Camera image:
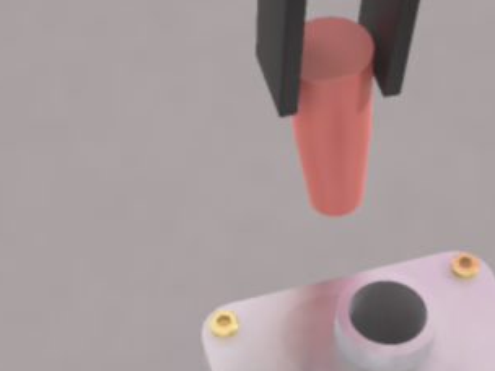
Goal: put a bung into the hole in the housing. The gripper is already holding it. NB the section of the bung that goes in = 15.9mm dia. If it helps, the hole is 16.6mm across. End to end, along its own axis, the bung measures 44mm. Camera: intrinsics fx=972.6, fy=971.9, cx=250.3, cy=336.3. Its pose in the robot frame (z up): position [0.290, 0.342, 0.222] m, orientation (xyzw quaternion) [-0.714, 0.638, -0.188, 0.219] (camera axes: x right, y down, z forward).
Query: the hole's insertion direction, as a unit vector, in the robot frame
[0.00, 0.00, -1.00]

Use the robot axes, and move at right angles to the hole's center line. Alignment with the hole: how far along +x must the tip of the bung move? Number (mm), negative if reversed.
-28.6

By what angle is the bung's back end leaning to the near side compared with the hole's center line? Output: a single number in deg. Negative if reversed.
6

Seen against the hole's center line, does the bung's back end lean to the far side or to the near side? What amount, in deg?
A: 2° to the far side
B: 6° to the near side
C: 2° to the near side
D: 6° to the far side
B

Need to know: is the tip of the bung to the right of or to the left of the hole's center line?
left

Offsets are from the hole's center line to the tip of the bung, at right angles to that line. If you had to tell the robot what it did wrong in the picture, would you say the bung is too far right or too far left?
I'd say it's too far left.

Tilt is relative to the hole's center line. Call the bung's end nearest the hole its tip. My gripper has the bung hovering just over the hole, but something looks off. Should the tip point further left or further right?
Further left.

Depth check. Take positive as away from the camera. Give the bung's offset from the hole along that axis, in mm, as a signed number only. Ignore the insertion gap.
+27.9

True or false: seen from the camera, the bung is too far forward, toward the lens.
False

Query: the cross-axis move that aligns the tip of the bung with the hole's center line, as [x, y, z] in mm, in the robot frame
[-28.6, -13.1, 0.0]

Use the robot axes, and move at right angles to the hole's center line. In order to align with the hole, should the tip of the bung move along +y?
no
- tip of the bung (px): [335, 194]
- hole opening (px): [387, 312]
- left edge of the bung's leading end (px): [308, 192]
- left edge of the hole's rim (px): [348, 307]
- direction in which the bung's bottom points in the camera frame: [0.11, 0.47, 0.87]
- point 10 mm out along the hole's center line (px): [393, 283]
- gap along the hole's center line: 3.5 mm
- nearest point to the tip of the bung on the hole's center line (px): [389, 302]
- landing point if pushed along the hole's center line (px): [334, 204]
